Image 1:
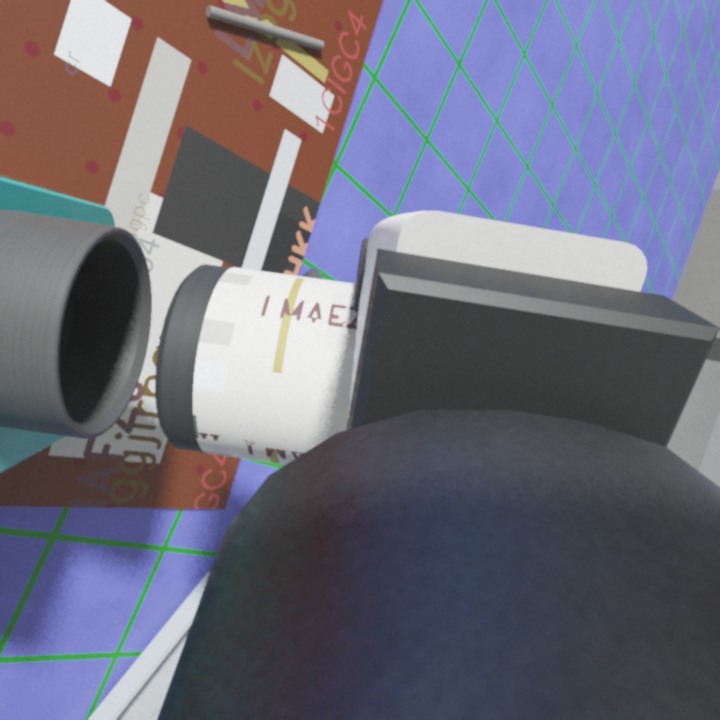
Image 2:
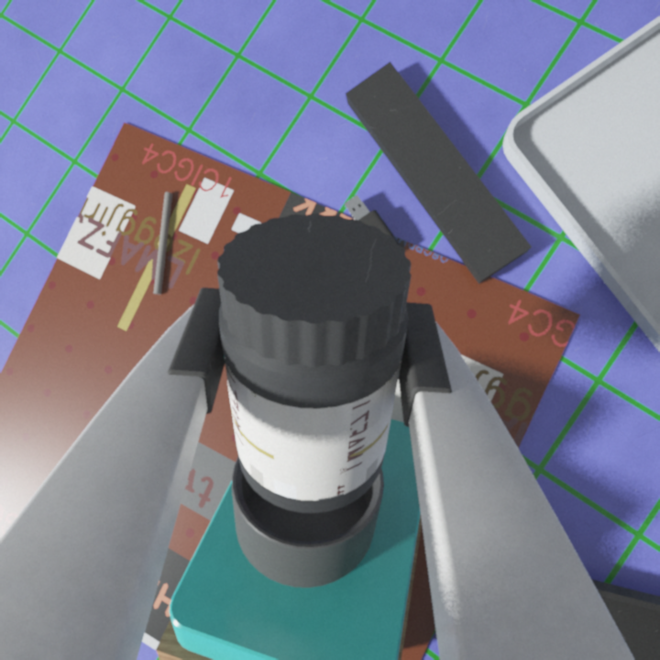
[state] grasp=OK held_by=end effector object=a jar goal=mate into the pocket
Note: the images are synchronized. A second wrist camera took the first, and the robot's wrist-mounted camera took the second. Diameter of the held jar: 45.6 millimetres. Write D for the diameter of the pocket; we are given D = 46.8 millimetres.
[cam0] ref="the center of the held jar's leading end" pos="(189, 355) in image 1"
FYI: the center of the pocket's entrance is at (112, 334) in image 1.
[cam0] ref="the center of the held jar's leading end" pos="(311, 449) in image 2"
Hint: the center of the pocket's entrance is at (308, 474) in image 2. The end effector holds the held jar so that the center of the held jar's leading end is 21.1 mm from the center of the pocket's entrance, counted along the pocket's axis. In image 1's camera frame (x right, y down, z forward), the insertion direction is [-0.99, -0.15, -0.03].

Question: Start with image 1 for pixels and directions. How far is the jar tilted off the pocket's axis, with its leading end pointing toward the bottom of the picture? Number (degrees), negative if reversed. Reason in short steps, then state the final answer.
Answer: Leading end at (189, 355)
30 mm back along its center line: (309, 372)
If it were straight, that would be at (309, 373)
The difference has a component of 1.5 px toward the top of the picture
At about 4.04 px/mm, that's 1.5 / 4.04 = 0.4 mm
Its tail end leans asin(0.4 / 30) = 1° that way, so its leading end points toward the bottom of the picture
Answer: +1

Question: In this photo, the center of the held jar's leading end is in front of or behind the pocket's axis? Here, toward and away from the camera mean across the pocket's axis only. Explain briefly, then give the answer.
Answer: Image 1: leading end at (189, 355), pocket at (112, 334)
Image 2: leading end at (311, 449), pocket at (308, 474)
Let g be the gap along the axis, d the offset away from image 1's camera, and s the offset downward in image 1
s ≈ 2.5 mm
In image 1 it looks 17.8 mm out along the axis: 0.92 g + 0.38 d = 17.8
In image 2 it looks 7.8 mm out along the axis: 0.57 g + 0.75 d - 0.34 s = 7.8
Solving: g = 21.3 mm, d = -4.6 mm
Answer: In front

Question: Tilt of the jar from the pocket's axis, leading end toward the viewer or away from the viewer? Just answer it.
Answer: Away
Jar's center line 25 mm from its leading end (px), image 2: (312, 397)
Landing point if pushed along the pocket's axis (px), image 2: (309, 487)
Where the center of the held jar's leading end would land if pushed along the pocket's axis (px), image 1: (103, 342)

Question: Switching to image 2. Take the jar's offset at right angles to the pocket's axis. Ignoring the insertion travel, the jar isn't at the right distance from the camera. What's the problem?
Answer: It's too close to the camera.

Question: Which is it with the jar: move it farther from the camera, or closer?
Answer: Move it farther from the camera, 5.0 mm.
